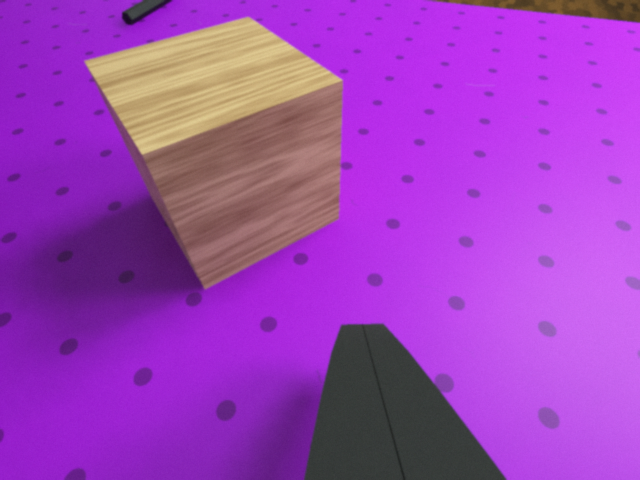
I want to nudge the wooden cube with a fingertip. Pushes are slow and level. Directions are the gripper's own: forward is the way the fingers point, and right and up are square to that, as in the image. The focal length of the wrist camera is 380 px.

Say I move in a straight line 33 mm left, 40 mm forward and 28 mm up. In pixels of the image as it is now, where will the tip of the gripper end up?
(256, 206)

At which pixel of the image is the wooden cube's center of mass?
(227, 149)

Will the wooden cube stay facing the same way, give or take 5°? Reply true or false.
true

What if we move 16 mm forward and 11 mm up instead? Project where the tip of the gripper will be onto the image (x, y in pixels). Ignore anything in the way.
(356, 274)

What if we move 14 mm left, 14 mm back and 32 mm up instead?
(301, 232)

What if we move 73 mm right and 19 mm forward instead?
(586, 300)

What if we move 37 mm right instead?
(498, 332)
